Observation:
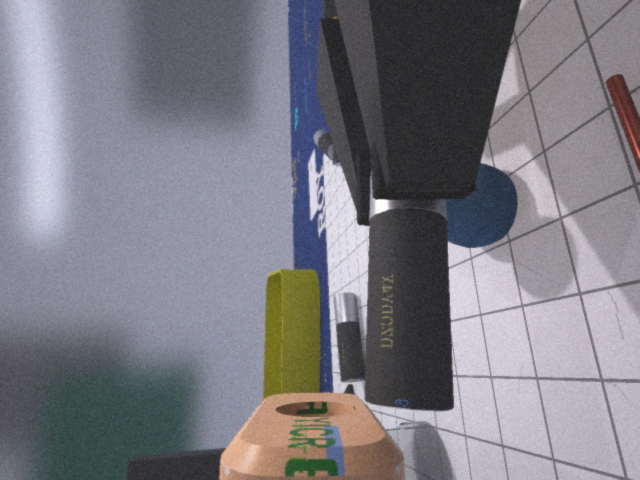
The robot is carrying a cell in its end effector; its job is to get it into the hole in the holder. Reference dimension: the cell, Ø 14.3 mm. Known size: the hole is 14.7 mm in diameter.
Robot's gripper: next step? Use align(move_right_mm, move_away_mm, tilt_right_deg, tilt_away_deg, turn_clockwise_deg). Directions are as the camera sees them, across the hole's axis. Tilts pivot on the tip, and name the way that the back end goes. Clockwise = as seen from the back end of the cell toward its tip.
align(-15.9, 6.6, -4, -5, 0)
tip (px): (408, 405)
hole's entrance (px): (315, 408)
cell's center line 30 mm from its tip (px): (407, 233)
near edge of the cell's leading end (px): (414, 410)
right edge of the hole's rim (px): (356, 409)
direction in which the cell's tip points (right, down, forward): [-0.07, 0.95, -0.31]
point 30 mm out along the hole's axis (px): (315, 248)
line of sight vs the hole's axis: 80°
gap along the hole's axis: 1.7 mm
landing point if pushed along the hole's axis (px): (408, 417)
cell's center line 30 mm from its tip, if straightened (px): (398, 229)
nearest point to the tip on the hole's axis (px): (315, 398)
